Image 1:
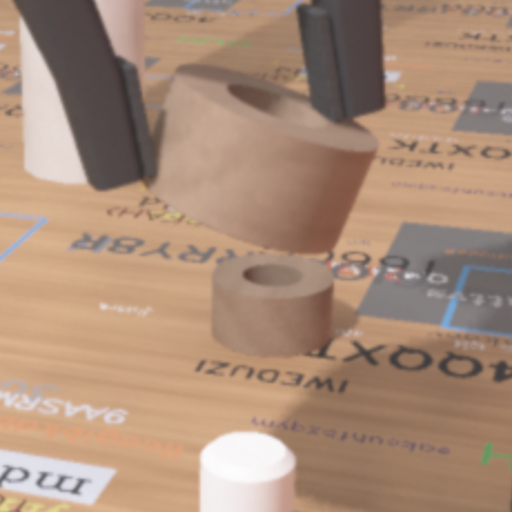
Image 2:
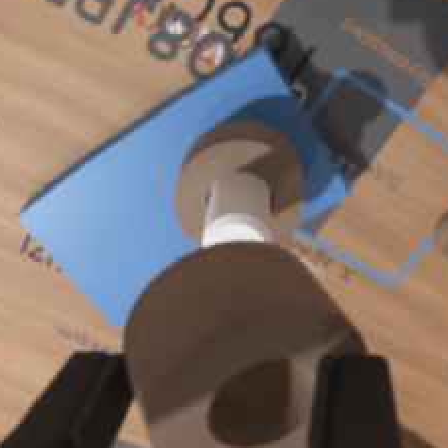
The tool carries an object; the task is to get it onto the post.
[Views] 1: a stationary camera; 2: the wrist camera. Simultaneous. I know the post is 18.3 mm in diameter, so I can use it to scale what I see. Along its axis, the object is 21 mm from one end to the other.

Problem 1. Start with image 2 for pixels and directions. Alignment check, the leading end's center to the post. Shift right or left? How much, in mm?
1.8 mm right
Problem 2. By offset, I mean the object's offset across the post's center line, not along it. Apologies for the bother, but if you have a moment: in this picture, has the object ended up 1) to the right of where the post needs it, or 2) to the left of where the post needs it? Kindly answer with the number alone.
2
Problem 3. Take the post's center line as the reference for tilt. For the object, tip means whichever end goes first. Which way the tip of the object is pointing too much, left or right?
It points too much to the left.
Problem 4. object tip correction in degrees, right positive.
20
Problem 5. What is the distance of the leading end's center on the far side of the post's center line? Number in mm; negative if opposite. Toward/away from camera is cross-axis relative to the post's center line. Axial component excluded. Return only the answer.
-7.6
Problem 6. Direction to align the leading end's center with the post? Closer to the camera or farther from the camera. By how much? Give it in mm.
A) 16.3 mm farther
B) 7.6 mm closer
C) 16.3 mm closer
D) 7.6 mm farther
D
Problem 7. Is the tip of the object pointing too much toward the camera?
Yes
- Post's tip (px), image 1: (248, 449)
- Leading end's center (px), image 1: (236, 207)
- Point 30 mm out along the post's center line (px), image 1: (252, 308)
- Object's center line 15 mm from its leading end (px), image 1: (265, 134)
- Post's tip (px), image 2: (236, 248)
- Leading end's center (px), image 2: (224, 332)
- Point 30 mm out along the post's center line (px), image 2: (234, 313)
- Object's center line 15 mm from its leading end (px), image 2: (252, 384)
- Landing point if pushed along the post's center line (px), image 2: (231, 221)
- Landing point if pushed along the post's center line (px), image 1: (231, 432)
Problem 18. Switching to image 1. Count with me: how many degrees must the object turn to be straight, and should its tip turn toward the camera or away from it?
3 degrees, away from the camera.
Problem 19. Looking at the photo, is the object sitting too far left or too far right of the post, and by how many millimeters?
Too far left, 3.5 mm
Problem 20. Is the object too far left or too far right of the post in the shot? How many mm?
Left, 3.5 mm
